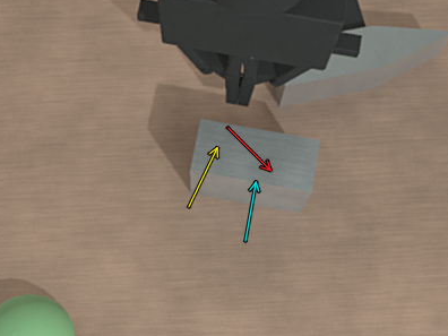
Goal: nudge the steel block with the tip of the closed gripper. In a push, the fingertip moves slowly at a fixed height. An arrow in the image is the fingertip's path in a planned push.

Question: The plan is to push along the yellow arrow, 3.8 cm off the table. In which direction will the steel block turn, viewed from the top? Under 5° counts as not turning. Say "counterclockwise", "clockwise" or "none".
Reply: clockwise
